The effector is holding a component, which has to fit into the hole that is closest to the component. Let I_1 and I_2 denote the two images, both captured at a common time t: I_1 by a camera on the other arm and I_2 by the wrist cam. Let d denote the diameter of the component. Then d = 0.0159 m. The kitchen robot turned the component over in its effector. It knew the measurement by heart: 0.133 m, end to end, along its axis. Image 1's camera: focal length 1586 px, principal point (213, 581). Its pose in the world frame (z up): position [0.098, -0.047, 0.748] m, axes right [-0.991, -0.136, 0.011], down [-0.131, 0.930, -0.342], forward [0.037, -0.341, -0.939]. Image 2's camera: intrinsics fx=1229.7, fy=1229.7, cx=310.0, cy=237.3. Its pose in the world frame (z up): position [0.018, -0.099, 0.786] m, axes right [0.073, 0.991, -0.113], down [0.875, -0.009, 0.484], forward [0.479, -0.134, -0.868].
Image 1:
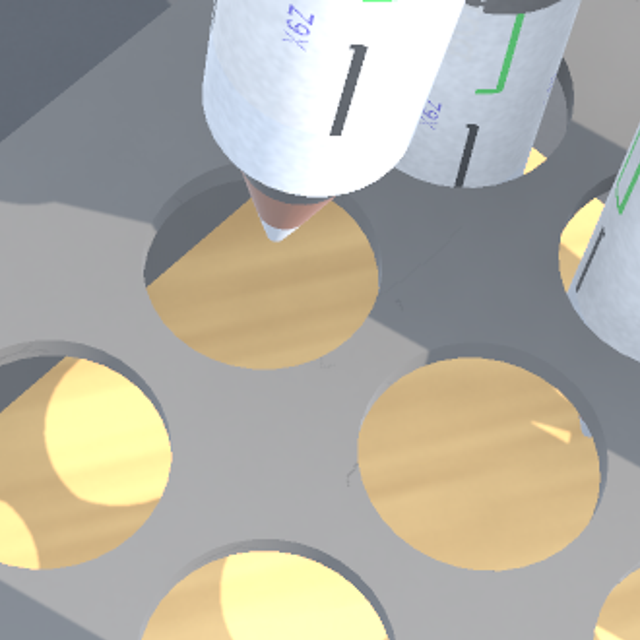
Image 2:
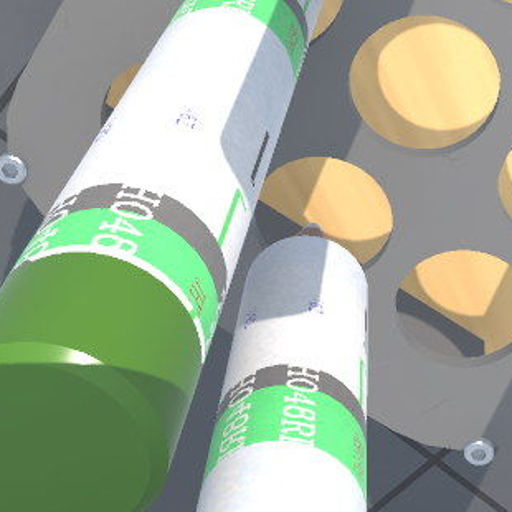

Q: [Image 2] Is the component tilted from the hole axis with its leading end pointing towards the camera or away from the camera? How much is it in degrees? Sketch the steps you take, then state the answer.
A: If it were straight, the component would be seen about 29° from end-on
It's seen about 24° from end-on
Its back end leans 29 - 24 = 5° towards the camera, so its leading end points away from the camera
So: away, 5 degrees

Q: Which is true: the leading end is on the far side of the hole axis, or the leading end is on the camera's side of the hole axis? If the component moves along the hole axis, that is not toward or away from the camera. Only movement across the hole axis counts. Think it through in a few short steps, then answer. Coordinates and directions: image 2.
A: Image 2: leading end at (313, 227), hole at (321, 221)
Image 1: leading end at (276, 233), hole at (262, 262)
Let g be the gap along the axis, d the offset away from image 2's camera, and s the offset to the right in image 2
s ≈ -1.0 mm
In image 2 it looks 1.2 mm out along the axis: 0.48 g + 0.88 d = 1.2
In image 1 it looks 1.0 mm across the axis (right is positive): -0.95 d - 0.32 s = 1.0
Solving: g = 3.8 mm, d = -0.7 mm
So: camera's side

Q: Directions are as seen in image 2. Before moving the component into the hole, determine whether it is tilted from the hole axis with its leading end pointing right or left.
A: left
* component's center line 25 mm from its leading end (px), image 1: (319, 65)
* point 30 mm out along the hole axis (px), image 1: (279, 34)
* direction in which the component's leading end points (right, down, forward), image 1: [-0.08, 0.26, 0.96]
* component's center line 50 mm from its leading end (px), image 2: (293, 412)
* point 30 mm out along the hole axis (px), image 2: (296, 333)
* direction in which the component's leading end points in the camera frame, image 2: [0.05, -0.41, 0.91]
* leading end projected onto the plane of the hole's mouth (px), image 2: (316, 215)
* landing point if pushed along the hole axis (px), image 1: (274, 256)
